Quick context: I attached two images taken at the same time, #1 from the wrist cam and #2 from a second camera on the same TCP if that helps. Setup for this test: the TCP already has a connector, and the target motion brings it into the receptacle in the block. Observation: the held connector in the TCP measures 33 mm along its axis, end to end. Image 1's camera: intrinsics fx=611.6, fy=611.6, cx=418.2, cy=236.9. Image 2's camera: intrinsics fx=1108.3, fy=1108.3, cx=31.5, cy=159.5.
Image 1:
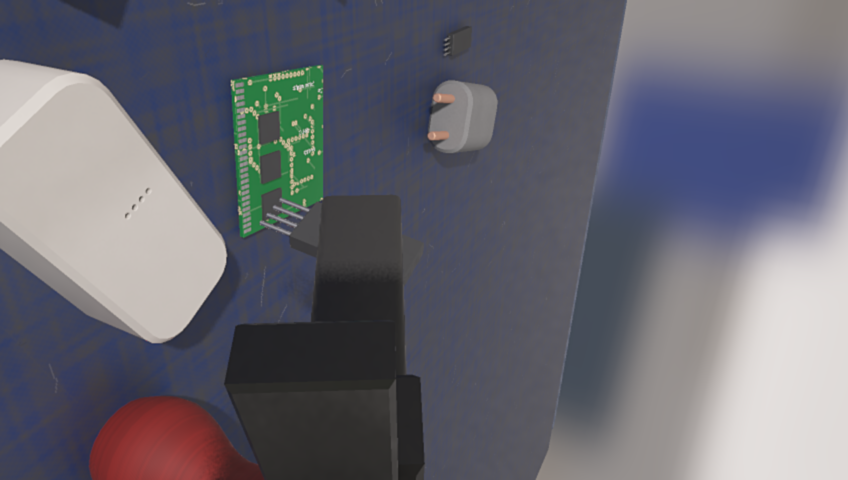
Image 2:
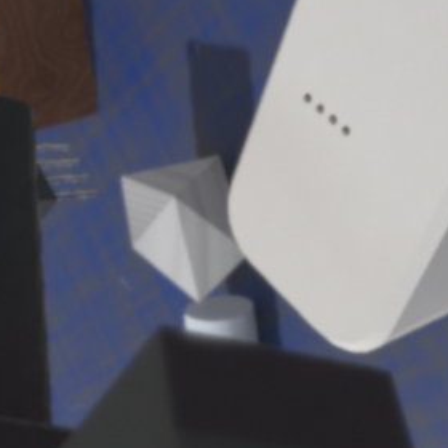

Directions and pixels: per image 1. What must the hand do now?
Swing the connector's rear end 5 degrees toward the top of the picture and 12 degrees to the near side, pivoting on its tip. Twist it 12 degrees counterclockwise, as seen from its rear end. Move the connector 7 mm toward the bottom of the picture. Then push it straight in.
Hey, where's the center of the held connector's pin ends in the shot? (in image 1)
(271, 210)
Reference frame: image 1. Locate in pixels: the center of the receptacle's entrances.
(138, 203)
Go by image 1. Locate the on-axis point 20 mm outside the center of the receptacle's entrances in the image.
(202, 222)
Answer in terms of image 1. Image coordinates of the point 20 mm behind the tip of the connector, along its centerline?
(355, 244)
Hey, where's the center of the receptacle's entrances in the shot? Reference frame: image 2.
(326, 113)
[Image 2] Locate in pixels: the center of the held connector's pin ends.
(80, 168)
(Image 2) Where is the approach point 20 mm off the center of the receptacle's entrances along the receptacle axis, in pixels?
(215, 149)
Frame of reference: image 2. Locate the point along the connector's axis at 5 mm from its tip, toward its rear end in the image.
(49, 170)
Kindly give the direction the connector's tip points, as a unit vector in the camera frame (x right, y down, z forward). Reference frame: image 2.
[0.79, -0.05, 0.62]
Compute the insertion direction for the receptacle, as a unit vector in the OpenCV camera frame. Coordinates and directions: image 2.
[0.84, -0.25, 0.49]
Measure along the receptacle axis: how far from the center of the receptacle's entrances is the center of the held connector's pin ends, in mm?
36 mm
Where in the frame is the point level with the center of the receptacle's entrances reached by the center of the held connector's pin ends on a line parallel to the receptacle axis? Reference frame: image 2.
(291, 104)
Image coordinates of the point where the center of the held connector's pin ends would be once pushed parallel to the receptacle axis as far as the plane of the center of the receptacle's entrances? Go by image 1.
(147, 176)
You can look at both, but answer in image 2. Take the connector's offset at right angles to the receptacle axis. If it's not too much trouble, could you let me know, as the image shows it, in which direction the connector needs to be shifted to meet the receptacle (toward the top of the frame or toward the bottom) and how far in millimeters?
Toward the bottom of the frame, 3 mm
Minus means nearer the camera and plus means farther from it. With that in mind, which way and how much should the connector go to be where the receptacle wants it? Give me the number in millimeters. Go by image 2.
-6 mm
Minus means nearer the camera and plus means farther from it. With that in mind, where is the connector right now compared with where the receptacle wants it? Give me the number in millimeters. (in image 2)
+6 mm
